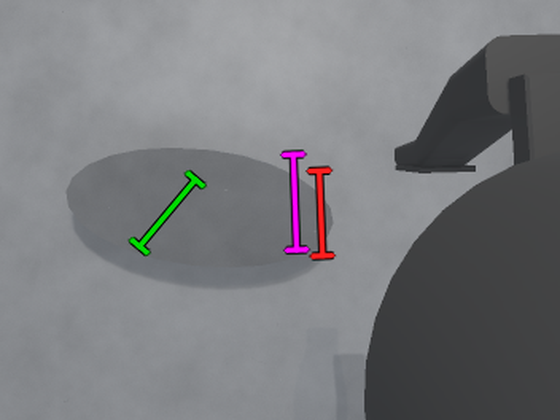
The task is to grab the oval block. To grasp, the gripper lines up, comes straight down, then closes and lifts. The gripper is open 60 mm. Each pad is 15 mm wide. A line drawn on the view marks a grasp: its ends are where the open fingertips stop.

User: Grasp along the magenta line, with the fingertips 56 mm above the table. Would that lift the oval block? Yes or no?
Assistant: No
